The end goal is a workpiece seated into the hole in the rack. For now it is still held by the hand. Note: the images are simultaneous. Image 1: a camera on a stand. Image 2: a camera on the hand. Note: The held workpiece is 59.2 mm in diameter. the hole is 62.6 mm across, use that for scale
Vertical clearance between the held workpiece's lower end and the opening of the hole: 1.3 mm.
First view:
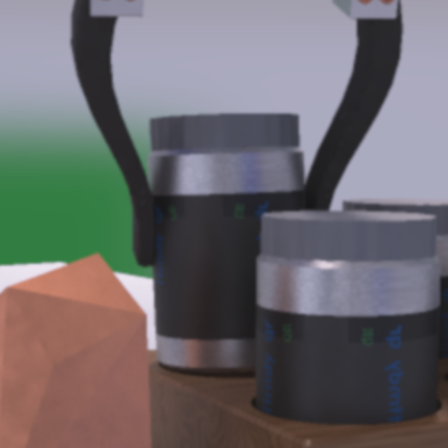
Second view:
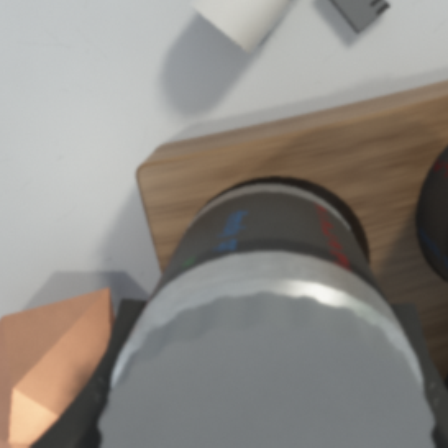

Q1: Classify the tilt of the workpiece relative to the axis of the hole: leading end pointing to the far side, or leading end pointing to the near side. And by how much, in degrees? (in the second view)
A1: Far side, 2°

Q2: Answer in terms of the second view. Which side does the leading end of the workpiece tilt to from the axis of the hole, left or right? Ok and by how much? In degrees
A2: Right, 2°

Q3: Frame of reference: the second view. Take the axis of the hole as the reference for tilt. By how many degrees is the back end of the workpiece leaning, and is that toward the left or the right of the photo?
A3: 2°, toward the left.
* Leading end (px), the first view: (234, 359)
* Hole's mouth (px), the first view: (240, 362)
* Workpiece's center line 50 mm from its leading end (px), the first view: (228, 229)
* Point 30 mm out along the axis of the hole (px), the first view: (240, 285)
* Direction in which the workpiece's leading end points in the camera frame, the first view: [0.03, 0.99, 0.10]
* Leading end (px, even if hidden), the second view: (267, 271)
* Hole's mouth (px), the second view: (275, 268)
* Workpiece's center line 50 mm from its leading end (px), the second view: (267, 346)
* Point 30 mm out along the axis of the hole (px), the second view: (280, 309)
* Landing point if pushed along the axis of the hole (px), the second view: (267, 269)
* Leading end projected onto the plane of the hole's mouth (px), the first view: (234, 362)
